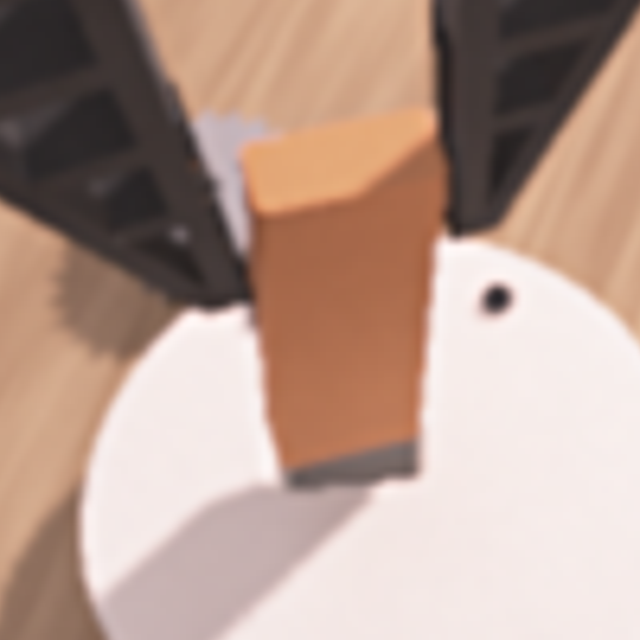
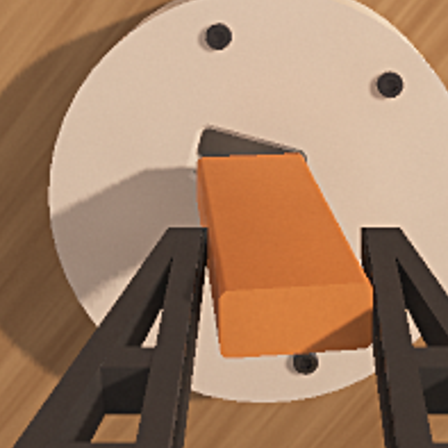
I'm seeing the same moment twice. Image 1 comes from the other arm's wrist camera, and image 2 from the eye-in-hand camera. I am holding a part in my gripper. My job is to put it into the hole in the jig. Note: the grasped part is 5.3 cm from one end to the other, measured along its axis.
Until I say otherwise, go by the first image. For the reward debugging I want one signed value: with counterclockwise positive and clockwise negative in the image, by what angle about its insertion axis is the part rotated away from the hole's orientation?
16°

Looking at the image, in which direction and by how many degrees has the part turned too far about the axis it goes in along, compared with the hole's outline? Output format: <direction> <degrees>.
counterclockwise 16

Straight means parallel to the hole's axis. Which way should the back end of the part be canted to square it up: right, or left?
It should be canted left.

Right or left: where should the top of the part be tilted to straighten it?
left

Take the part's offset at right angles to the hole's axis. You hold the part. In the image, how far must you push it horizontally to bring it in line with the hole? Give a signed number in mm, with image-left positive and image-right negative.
+1.0 mm
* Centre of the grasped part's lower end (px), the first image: (342, 423)
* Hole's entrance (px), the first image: (343, 452)
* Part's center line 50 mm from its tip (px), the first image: (343, 175)
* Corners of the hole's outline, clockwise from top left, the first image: (272, 425), (416, 417), (416, 479), (269, 487)
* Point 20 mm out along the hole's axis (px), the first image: (319, 376)
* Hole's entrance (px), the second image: (246, 165)
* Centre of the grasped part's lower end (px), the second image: (250, 179)
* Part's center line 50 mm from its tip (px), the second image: (293, 310)
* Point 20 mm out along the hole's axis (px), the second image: (241, 200)
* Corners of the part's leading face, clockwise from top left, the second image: (196, 157), (303, 153), (303, 200), (196, 205)
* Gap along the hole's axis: 7.9 mm
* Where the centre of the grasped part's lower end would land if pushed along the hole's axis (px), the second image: (252, 166)
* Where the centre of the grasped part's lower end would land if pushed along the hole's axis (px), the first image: (351, 451)
